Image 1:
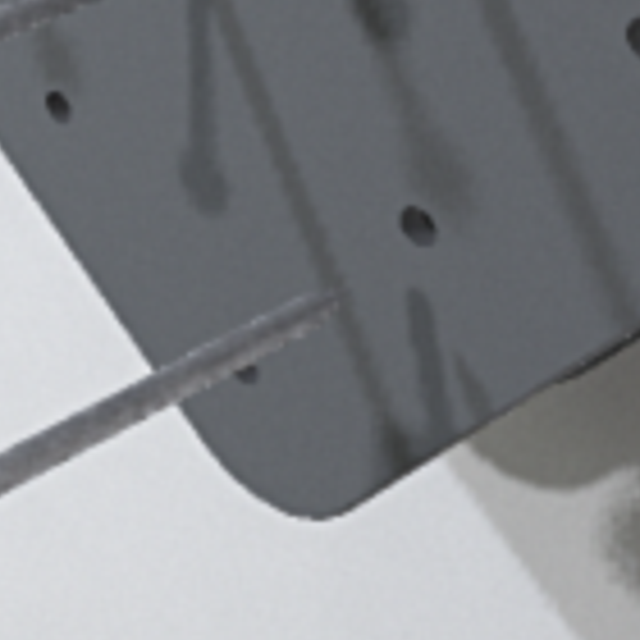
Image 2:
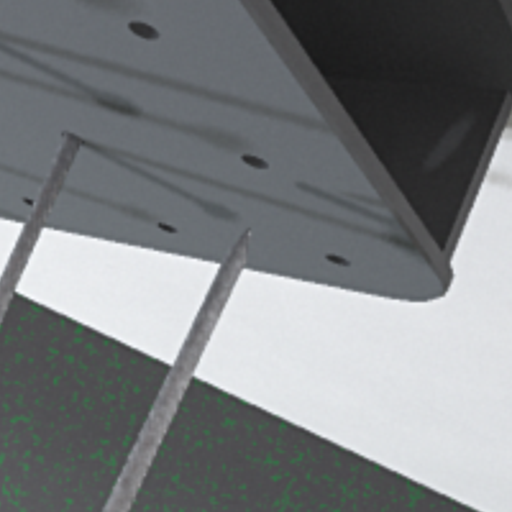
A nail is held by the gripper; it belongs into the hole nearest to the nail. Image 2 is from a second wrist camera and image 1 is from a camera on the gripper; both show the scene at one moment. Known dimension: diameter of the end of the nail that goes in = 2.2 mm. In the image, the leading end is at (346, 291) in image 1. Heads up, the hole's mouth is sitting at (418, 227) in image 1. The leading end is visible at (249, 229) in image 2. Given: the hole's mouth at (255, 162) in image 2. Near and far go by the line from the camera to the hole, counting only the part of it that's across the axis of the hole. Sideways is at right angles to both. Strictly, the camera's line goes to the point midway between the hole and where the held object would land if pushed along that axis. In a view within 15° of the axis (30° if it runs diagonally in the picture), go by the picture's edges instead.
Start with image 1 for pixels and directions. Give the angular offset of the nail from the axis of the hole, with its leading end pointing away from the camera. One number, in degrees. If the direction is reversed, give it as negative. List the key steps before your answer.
Leading end at (346, 291)
20 mm back along its center line: (138, 401)
If it were straight, that would be at (124, 409)
The difference has a component of 15.1 px closer to the camera
At about 9.11 px/mm, that's 15.1 / 9.11 = 1.7 mm
Its rear end leans asin(1.7 / 20) = 5° that way, so its leading end points farther from the camera
Answer: +5

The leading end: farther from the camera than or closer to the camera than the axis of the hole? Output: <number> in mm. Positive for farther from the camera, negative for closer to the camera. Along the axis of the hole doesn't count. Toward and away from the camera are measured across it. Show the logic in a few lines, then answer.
Image 1: leading end at (346, 291), hole at (418, 227)
Image 2: leading end at (249, 229), hole at (255, 162)
Let g be the gap along the axis, d the offset away from image 1's camera, and s the offset downward in image 1
s ≈ 1.6 mm
In image 1 it looks 6.1 mm out along the axis: 0.74 g + 0.68 d = 6.1
In image 2 it looks 6.5 mm out along the axis: 0.94 g + 0.32 d - 0.16 s = 6.5
Solving: g = 6.6 mm, d = 1.8 mm
Answer: +1.8
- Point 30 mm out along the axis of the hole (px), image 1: (84, 400)
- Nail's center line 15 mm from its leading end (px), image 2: (189, 355)
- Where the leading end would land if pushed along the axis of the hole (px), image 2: (273, 172)
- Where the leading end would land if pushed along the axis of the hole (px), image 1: (415, 255)

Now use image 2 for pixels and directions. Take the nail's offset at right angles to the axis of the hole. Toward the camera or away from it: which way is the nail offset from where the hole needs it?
Away
